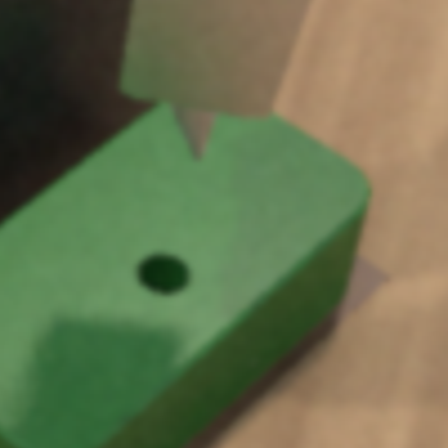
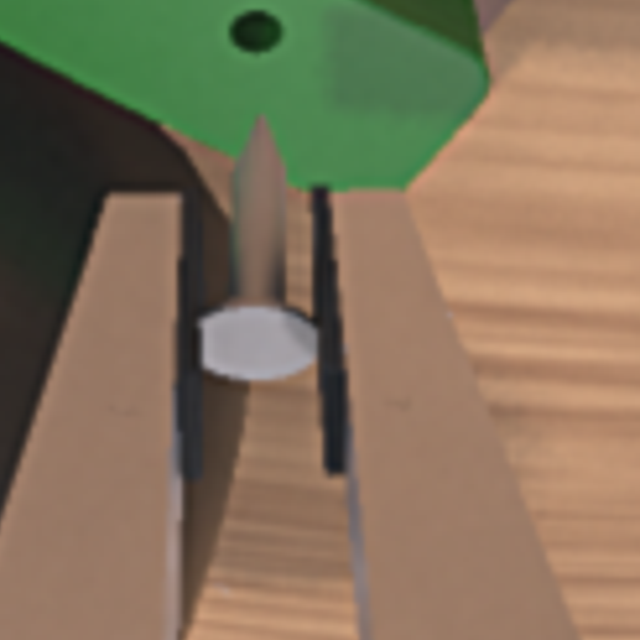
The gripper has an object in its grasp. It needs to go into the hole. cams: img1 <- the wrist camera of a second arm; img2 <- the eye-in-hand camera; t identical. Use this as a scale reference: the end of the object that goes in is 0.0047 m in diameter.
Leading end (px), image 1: [197, 159]

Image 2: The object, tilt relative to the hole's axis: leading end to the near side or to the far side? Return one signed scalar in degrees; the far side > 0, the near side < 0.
-9

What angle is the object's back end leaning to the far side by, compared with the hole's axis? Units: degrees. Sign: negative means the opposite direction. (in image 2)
9
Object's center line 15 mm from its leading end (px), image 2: [257, 239]
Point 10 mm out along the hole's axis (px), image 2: [256, 90]
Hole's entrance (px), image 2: [256, 32]
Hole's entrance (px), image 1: [163, 273]
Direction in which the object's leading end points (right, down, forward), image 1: [0.03, 0.68, 0.74]
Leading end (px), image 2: [261, 117]

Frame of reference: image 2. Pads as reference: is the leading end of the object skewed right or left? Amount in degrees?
2° right
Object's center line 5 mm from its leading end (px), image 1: [195, 117]
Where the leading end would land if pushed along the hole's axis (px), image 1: [178, 279]
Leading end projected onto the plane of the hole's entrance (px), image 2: [260, 20]

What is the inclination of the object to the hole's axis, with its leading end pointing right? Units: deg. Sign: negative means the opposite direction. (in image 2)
2

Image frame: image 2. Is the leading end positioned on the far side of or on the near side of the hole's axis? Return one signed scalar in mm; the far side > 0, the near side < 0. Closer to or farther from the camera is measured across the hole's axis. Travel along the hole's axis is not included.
-1.5

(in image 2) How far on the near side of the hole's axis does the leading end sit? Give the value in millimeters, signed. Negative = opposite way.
1.5

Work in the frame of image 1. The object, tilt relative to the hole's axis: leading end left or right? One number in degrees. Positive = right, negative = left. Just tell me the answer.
9

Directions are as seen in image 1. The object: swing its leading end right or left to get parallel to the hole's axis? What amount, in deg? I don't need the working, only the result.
9° left
